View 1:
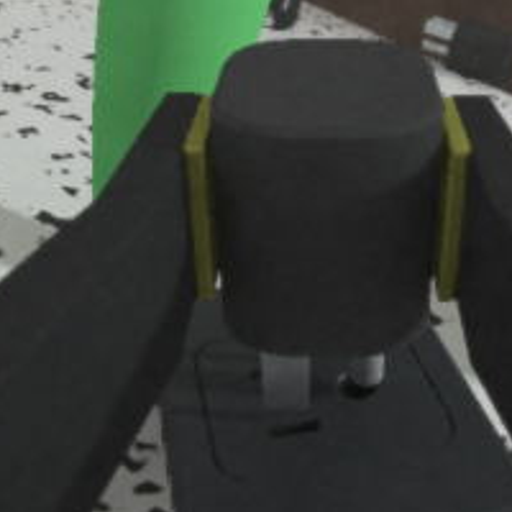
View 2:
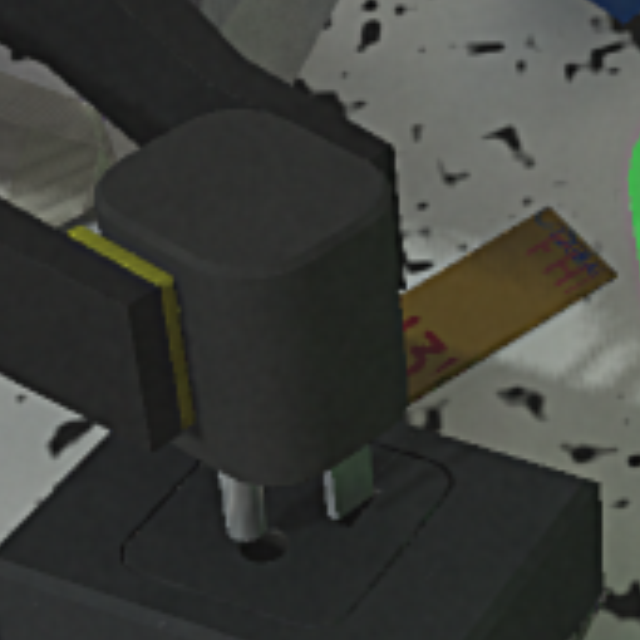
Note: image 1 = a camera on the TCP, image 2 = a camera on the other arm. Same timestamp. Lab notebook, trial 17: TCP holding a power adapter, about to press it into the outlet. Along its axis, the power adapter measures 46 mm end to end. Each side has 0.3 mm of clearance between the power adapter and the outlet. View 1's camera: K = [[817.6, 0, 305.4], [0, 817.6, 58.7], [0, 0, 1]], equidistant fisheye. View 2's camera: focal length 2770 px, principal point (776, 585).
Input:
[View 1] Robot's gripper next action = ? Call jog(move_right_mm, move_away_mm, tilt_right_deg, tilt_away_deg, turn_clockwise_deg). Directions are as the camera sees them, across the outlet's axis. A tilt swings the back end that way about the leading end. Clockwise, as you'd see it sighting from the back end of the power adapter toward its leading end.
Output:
jog(-1.0, -0.4, 0, 0, -15)
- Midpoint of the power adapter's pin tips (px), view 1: (324, 377)
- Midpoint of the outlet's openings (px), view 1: (317, 391)
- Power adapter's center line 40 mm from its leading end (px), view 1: (327, 126)
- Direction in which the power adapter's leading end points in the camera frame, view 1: [0.00, 0.94, 0.34]
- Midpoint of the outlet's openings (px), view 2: (289, 516)
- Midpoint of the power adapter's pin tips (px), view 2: (283, 506)
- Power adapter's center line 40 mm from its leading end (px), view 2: (248, 233)
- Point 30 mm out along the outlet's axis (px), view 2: (263, 318)
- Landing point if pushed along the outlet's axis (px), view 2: (285, 521)
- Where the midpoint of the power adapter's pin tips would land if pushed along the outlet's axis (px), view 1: (324, 389)
